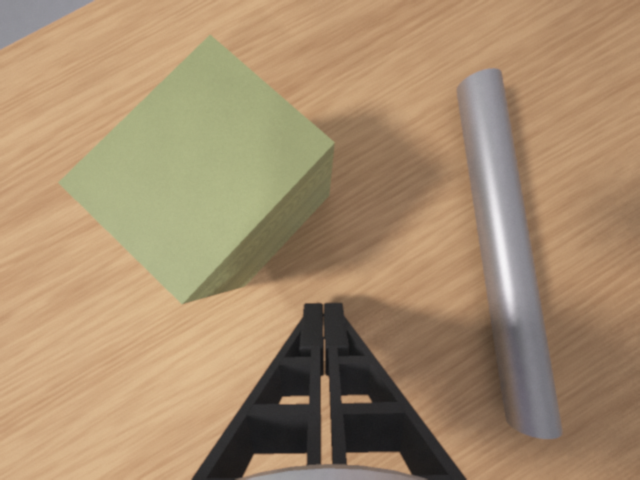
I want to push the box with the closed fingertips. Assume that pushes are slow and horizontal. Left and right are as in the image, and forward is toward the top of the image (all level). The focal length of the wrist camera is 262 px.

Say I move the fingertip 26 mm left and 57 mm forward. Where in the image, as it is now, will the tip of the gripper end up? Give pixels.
(269, 197)

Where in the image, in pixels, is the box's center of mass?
(231, 190)

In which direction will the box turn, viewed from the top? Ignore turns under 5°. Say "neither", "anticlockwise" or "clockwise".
anticlockwise
